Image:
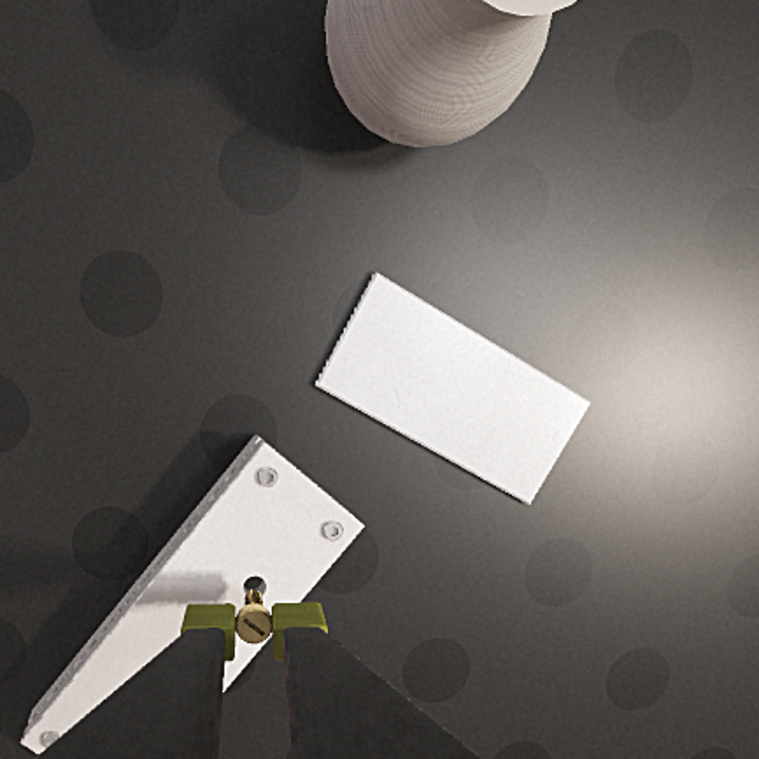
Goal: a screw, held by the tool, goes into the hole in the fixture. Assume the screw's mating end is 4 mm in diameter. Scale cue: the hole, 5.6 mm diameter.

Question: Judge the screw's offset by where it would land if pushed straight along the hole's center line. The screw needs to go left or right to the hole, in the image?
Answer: Right
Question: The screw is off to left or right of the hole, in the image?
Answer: Left
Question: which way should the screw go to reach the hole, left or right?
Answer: right
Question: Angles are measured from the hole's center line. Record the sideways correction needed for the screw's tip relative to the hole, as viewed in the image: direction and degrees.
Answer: Left, 5°
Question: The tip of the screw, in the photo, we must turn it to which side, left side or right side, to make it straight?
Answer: left
